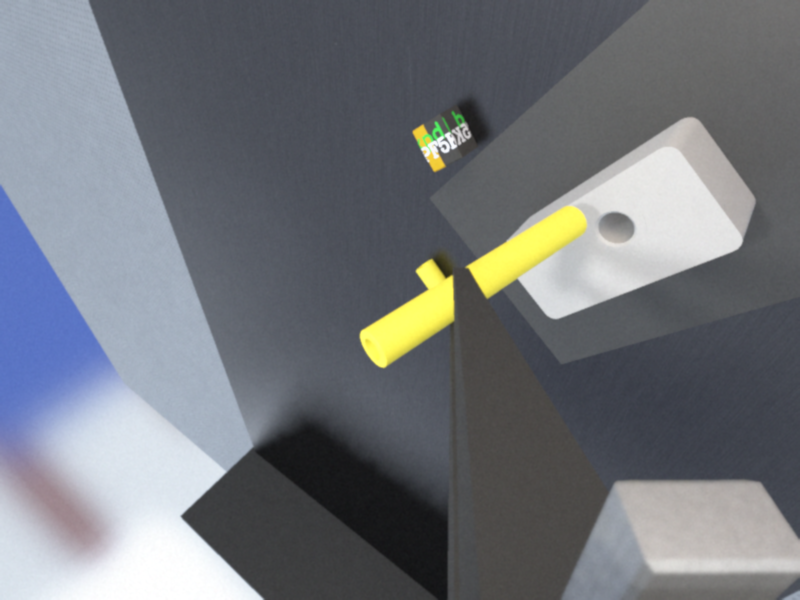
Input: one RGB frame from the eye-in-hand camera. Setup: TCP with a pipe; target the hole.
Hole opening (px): (615, 229)
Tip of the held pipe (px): (572, 221)
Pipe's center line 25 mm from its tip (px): (529, 248)
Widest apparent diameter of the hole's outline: 37 px
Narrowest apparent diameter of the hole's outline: 31 px
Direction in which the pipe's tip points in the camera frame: [0.78, -0.47, 0.42]
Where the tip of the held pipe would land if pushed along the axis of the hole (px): (580, 210)
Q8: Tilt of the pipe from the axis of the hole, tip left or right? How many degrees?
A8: Right, 13°
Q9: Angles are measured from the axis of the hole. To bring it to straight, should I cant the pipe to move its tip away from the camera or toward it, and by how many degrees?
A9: Tip away from the camera, 8°
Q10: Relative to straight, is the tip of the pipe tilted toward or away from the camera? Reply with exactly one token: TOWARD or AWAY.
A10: TOWARD
